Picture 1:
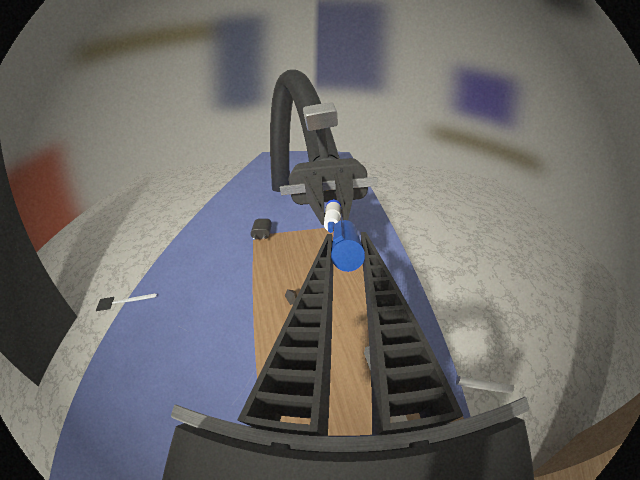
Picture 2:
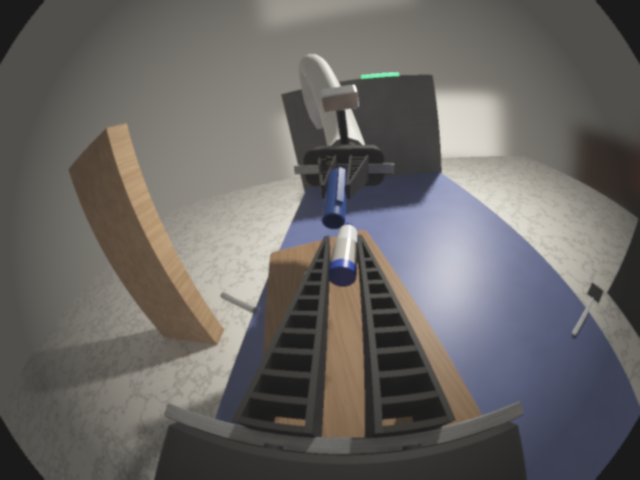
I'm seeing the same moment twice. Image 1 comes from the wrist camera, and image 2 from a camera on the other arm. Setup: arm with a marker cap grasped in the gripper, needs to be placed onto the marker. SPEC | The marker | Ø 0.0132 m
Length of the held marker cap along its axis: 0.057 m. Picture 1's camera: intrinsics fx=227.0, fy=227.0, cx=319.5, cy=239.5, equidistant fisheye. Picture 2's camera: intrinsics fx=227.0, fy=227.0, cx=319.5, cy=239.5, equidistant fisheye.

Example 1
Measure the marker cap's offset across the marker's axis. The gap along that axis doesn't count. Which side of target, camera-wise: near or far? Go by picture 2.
Far.

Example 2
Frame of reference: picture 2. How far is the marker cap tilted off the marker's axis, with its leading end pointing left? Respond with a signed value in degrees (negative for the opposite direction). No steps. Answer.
-5

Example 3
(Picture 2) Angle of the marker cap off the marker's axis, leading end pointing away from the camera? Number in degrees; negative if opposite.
13

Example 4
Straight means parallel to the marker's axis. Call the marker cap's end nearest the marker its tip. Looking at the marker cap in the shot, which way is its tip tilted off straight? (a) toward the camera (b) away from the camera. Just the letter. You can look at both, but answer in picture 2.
b
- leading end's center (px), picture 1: (345, 231)
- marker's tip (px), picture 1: (330, 230)
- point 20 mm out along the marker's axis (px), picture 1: (328, 243)
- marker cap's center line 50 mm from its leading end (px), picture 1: (347, 251)
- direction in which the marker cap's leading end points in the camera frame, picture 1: [0.08, -0.26, 0.96]
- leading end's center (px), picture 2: (333, 221)
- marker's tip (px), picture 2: (349, 224)
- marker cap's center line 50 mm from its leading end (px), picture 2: (336, 181)
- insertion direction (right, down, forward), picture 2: [-0.17, 0.58, -0.80]
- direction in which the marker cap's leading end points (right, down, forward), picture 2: [-0.10, 0.76, -0.64]
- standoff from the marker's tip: 2.9 mm
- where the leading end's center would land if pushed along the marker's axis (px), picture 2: (332, 223)
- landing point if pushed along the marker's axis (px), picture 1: (345, 229)

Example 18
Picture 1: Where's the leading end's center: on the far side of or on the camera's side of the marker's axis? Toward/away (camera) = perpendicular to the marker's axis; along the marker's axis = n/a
camera's side

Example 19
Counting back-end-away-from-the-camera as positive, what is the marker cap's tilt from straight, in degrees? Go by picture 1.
-14 degrees

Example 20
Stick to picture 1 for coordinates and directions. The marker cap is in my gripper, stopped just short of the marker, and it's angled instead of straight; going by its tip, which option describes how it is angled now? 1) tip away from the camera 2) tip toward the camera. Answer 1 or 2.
1
